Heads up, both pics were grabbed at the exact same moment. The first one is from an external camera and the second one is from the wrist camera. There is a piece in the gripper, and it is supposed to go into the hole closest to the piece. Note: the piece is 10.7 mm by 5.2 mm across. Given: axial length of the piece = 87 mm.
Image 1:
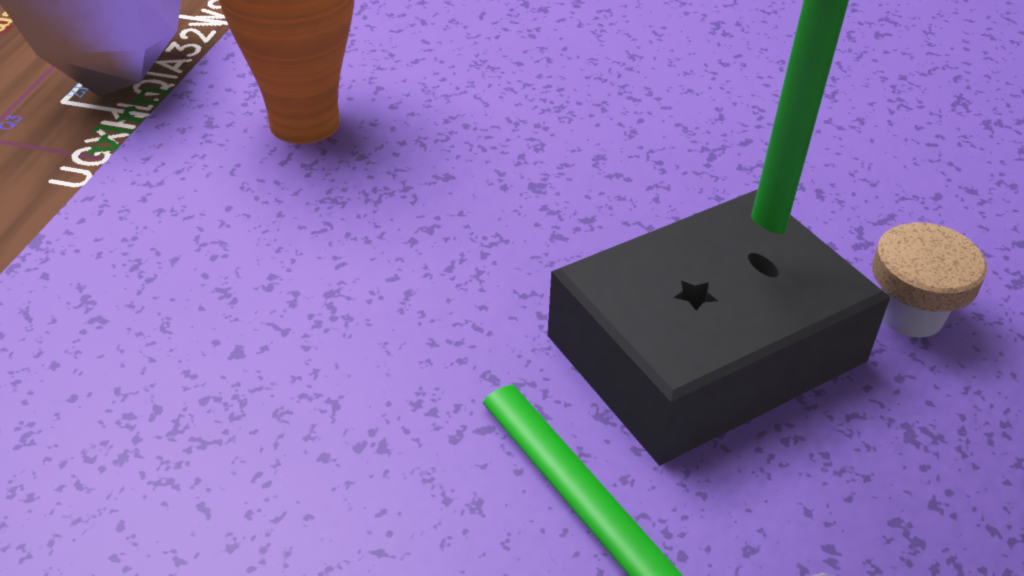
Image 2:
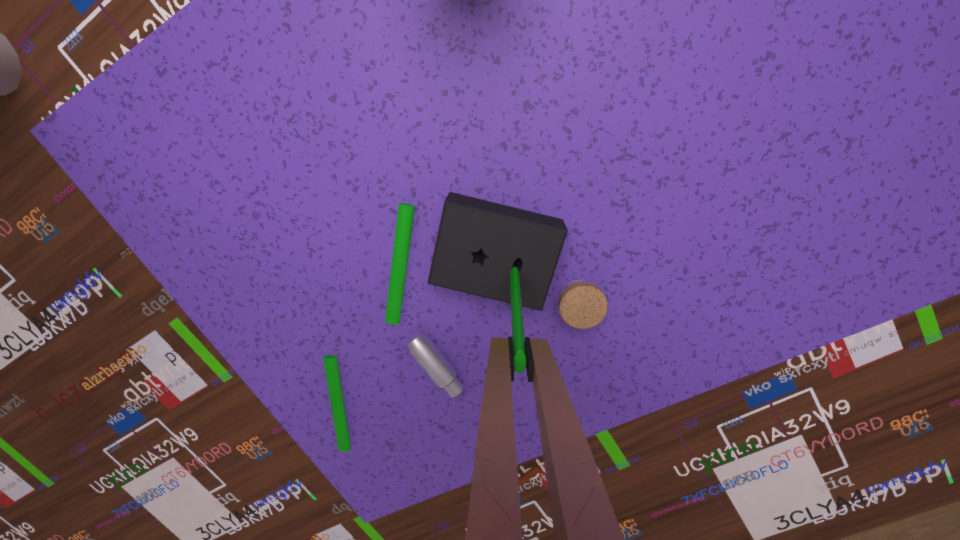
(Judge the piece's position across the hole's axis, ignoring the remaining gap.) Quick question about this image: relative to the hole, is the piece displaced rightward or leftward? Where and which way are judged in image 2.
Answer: It's displaced leftward.

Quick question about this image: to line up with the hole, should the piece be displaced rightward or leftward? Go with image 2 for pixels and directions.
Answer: It should be displaced rightward.

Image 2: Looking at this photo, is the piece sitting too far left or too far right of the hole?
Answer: It's sitting too far left.

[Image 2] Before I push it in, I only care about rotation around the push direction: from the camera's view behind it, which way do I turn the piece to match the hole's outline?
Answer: Clockwise
